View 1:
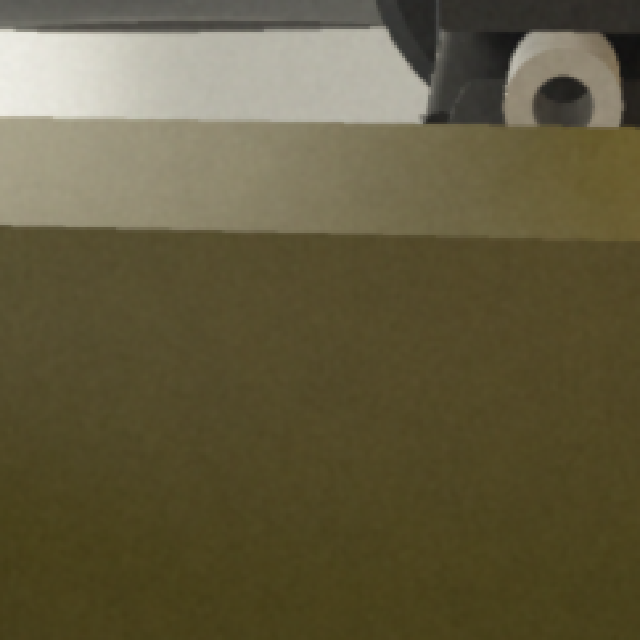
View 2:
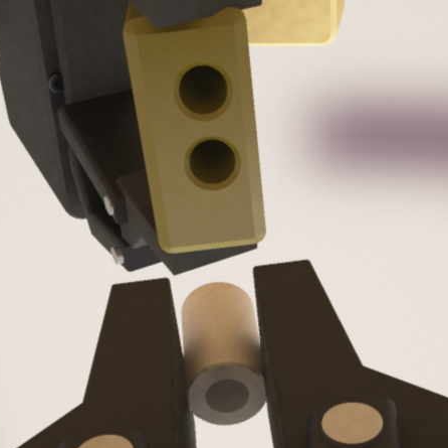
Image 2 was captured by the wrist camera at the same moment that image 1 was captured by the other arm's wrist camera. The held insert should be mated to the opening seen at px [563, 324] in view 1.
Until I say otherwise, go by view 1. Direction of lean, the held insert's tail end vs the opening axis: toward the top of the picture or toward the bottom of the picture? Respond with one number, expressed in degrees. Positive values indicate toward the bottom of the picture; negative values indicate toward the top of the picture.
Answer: -1.2
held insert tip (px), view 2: (217, 312)
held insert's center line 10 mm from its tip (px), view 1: (563, 85)
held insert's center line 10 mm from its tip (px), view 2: (223, 364)
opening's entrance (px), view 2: (203, 91)
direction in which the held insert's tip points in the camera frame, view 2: [-0.10, -0.61, 0.79]
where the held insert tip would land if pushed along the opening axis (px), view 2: (204, 119)
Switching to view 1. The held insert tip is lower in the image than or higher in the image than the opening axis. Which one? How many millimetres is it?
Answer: 0.5 mm lower
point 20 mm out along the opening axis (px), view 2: (206, 128)
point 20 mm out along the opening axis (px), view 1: (591, 235)
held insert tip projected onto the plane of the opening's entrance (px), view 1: (448, 332)
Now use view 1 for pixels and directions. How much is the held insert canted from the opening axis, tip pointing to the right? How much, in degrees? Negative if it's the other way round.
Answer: 3.8
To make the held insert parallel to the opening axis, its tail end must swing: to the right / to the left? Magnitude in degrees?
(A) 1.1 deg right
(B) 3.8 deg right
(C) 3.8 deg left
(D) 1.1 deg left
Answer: B
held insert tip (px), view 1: (563, 106)
